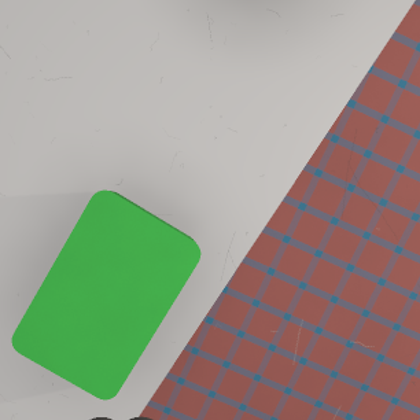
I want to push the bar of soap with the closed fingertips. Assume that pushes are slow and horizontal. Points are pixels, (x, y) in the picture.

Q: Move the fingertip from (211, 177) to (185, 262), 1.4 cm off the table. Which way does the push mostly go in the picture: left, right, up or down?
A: down

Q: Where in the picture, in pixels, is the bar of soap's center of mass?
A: (108, 292)

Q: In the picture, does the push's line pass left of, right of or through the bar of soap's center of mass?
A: Right of it

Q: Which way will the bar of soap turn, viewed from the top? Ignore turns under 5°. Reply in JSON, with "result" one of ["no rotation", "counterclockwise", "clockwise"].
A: {"result": "clockwise"}
